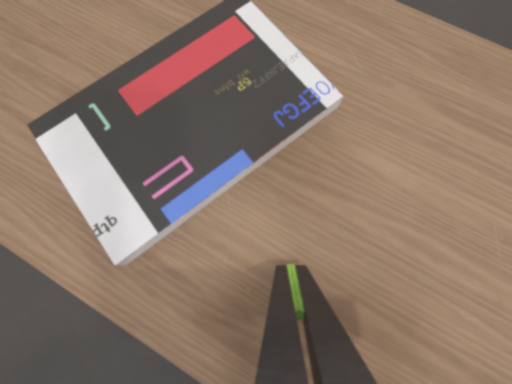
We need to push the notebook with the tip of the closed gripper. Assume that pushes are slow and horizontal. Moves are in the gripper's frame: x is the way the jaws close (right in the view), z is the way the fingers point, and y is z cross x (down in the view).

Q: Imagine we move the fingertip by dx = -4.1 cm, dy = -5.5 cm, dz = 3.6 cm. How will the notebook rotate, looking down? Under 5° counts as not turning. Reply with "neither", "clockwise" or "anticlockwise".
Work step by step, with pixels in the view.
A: The push goes from [290, 268] to [213, 149].
In the view, it goes mostly up.
The center of mass is at [188, 116].
The push's line passes through the center of mass.
Pushing up, through the center of mass, slides it with almost no turn.
Answer: neither

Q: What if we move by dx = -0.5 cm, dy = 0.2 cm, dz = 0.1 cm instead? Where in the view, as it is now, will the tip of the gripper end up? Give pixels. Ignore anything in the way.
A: [280, 270]
